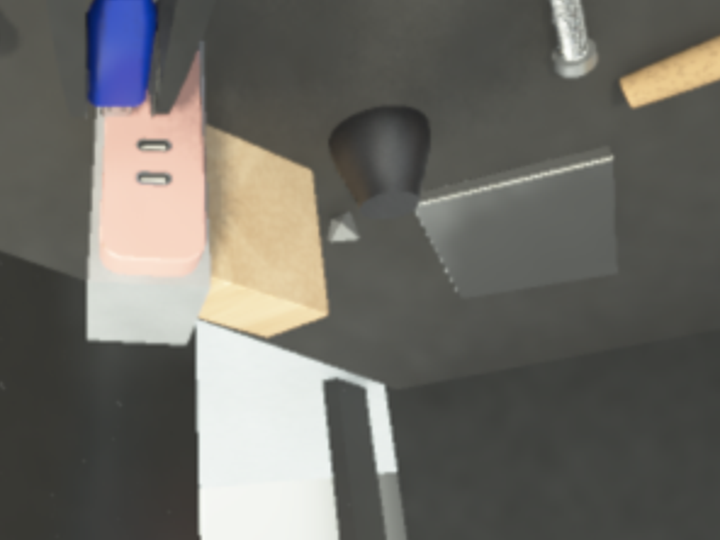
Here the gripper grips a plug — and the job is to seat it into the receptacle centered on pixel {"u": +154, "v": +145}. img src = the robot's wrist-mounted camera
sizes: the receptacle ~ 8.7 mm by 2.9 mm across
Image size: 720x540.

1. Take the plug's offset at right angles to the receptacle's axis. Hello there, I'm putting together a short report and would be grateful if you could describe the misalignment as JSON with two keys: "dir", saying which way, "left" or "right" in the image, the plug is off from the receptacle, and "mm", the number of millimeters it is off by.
{"dir": "left", "mm": 11}
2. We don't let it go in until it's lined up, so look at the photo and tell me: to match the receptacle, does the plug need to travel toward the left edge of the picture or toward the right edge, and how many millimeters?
Toward the right edge, 11 mm
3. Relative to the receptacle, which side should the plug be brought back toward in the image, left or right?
Right
